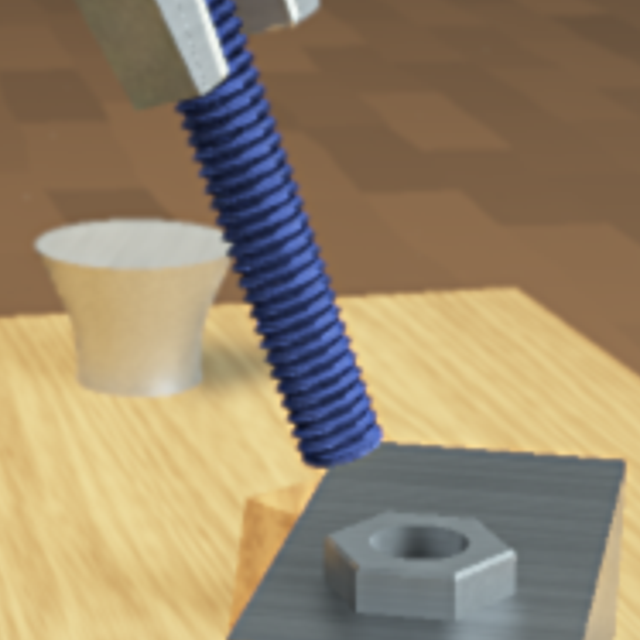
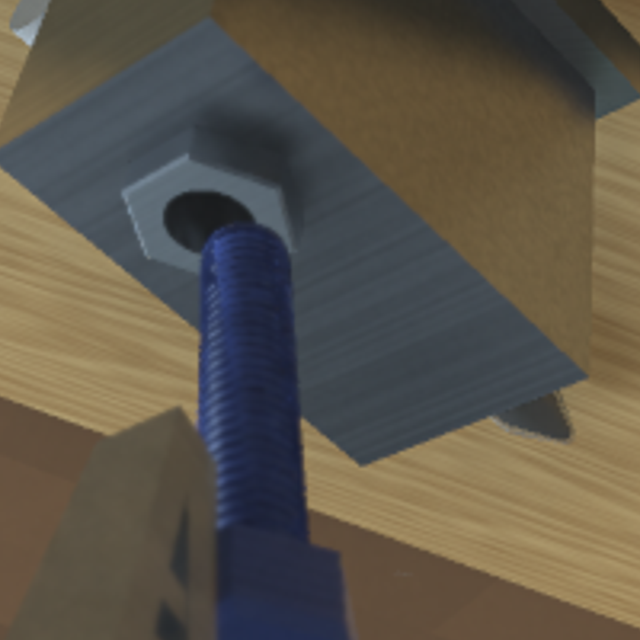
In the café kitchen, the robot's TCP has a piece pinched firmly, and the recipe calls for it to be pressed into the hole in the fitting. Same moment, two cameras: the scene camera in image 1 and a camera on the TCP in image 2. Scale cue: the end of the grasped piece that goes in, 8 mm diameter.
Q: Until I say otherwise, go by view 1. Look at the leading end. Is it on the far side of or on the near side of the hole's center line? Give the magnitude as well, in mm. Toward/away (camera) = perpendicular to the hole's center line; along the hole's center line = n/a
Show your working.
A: View 1: leading end at x=343, y=449, hole at x=419, y=542
View 2: leading end at x=245, y=258, hole at x=209, y=224
Let g be the gap along the axis, d the offset away from view 1's camera, and s the offset to the right in view 1
s ≈ -7.1 mm
In view 1 it looks 8.0 mm out along the axis: 0.94 g + 0.35 d + 0.01 s = 8.0
In view 2 it looks 3.8 mm across the axis (right is positive): 0.89 d - 0.46 s = 3.8
Solving: g = 8.4 mm, d = 0.6 mm
Answer: Far side, 0.6 mm
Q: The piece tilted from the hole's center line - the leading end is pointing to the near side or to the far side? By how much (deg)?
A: Far side, 3°
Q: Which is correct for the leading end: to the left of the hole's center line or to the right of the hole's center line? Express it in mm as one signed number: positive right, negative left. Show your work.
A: Leading end at x=343, y=449, hole at x=419, y=542
Gap along the axis ≈ 8.4 mm
Pushed straight in, it lands at x=341, y=537
Its miss has a component of 78.2 px left
Scale that way ≈ 11.04 px/mm
Offset = 78.2 / 11.04 = 7.1 mm
Answer: -7.1
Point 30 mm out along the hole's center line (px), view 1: x=430, y=213
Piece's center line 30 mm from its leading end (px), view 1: x=231, y=132
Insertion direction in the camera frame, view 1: [-0.02, 0.92, 0.39]
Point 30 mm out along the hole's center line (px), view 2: x=142, y=491
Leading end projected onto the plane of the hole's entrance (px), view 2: x=260, y=191
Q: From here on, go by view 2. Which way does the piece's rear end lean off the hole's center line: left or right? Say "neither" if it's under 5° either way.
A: Right
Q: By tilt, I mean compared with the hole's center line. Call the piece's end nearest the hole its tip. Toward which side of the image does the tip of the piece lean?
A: Left
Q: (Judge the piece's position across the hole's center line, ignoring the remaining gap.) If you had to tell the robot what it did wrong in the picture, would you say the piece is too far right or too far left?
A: I'd say it's too far right.
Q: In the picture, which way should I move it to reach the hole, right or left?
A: left
